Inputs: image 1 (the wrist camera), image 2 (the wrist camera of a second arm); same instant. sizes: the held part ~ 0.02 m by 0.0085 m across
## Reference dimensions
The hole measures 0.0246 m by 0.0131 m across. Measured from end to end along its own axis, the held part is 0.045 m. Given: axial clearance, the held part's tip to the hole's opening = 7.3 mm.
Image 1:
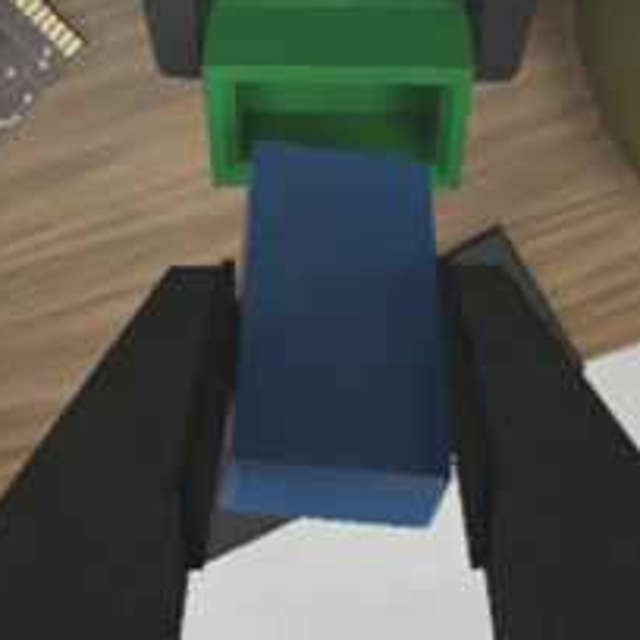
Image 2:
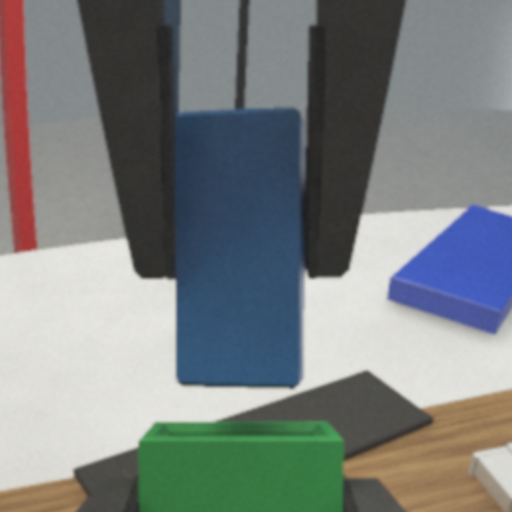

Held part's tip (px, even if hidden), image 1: [336, 173]
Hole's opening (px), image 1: [337, 132]
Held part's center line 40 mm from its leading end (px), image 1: [335, 459]
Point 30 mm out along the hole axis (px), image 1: [336, 329]
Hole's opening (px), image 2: [240, 429]
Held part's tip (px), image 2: [241, 385]
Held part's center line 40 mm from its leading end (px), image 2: [241, 141]
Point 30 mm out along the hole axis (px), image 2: [240, 247]
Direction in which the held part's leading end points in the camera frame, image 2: [0.00, 0.99, 0.15]
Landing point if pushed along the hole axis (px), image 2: [241, 429]
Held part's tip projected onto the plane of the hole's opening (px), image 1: [337, 130]

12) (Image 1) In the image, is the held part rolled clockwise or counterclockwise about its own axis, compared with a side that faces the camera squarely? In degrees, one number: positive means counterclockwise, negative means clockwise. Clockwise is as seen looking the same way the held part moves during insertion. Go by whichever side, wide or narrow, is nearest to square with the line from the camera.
-10.1

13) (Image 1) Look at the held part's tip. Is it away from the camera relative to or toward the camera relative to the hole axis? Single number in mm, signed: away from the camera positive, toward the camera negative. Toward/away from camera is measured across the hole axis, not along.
0

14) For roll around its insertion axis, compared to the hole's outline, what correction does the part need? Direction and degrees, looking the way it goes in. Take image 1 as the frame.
Counterclockwise 9.5°

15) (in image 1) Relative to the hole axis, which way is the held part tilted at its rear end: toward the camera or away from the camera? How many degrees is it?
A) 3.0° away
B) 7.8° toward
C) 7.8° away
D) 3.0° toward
D

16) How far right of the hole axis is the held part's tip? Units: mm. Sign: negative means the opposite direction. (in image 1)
0

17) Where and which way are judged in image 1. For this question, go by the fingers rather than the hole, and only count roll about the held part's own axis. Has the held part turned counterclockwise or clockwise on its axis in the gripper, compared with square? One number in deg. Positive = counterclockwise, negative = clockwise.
-10.4

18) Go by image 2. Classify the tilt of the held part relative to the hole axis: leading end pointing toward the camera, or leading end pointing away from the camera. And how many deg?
Away, 3.0°
